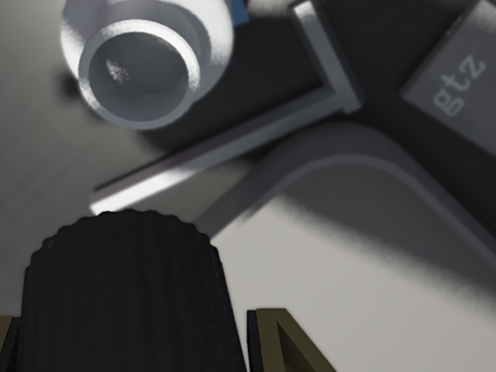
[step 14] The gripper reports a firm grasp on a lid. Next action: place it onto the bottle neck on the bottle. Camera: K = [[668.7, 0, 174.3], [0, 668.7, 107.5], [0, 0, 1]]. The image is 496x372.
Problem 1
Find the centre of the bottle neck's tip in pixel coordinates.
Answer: (138, 78)

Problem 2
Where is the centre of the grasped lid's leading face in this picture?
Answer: (124, 281)

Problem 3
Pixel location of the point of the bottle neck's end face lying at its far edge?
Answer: (130, 127)

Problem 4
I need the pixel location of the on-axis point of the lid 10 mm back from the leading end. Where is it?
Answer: (128, 337)

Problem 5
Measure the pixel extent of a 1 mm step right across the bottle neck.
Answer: 5.2

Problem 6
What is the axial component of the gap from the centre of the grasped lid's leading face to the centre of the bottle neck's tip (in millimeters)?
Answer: 39 mm

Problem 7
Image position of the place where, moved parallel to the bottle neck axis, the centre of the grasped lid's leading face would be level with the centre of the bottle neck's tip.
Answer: (145, 144)

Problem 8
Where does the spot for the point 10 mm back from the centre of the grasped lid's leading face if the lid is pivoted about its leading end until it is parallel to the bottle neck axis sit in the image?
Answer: (117, 333)

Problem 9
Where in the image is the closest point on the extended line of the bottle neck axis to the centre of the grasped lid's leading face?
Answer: (113, 202)

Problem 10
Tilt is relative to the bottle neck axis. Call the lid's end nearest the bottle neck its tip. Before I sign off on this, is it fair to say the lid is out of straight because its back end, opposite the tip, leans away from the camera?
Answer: Yes

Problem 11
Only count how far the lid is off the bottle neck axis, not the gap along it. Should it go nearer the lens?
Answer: Yes

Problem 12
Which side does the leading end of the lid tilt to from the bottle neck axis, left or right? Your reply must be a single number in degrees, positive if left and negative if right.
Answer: 10

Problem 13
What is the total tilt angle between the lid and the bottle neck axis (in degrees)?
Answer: 11°
